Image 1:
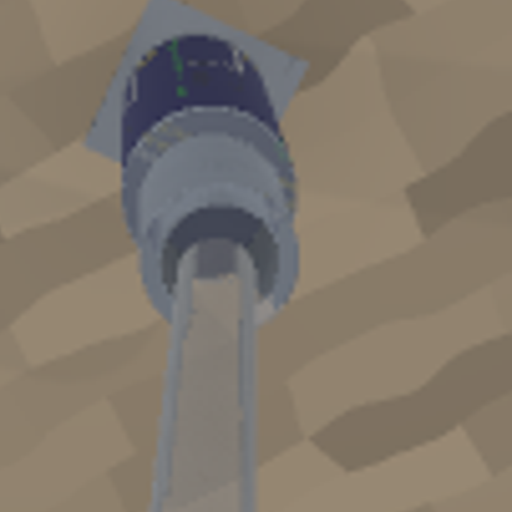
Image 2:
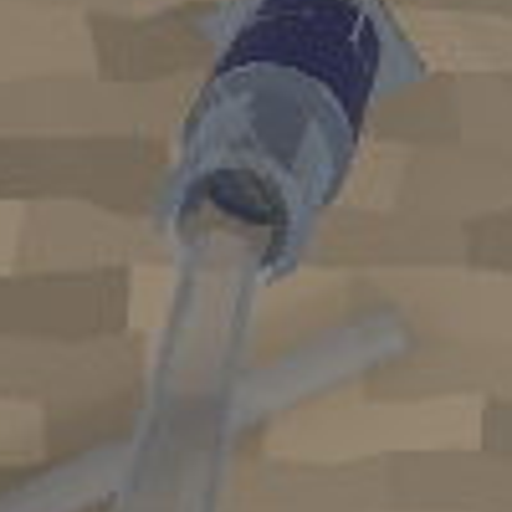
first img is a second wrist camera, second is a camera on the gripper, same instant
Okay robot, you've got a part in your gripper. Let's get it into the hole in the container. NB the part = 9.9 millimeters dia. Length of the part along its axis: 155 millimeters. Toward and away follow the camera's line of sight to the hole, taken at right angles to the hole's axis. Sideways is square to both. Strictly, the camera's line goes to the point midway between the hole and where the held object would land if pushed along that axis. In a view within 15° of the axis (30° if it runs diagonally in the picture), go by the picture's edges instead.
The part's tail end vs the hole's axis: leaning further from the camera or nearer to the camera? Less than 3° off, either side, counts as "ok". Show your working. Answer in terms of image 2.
If it were straight, the part would be seen about 22° from end-on
It's seen about 20° from end-on
Its tail end leans 22 - 20 = 2° nearer to the camera, so its tip points further from the camera
Final answer: ok

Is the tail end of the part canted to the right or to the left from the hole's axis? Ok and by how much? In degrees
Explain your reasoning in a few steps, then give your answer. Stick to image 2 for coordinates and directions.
Tip at x=220, y=265
50 mm back along its center line: x=186, y=420
If it were straight, that would be at x=151, y=423
The difference has a component of 30.7 px to the right
At about 9.37 px/mm, that's 30.7 / 9.37 = 3.3 mm
Its tail end leans asin(3.3 / 50) = 4° that way, so its tip points to the left
Final answer: 4° right

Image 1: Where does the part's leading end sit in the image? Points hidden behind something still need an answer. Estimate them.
x=216, y=274

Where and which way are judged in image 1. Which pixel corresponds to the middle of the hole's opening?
x=220, y=263

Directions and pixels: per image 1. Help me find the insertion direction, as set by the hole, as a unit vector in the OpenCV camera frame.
[0.00, -0.40, 0.92]

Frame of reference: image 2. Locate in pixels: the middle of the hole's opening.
x=233, y=222

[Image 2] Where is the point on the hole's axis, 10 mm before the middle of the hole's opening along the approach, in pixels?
x=222, y=246

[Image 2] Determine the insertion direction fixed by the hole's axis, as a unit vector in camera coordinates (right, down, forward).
[0.02, -0.31, 0.95]

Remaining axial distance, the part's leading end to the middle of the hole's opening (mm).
11.9 mm

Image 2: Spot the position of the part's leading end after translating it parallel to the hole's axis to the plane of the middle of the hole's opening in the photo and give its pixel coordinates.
x=233, y=236

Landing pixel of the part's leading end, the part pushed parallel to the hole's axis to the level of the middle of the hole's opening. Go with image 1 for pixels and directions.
x=212, y=249
